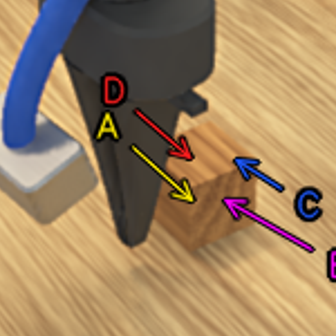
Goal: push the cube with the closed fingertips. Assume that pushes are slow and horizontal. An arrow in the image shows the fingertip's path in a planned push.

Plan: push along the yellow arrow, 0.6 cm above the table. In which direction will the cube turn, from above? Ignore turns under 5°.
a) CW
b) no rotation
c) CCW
b
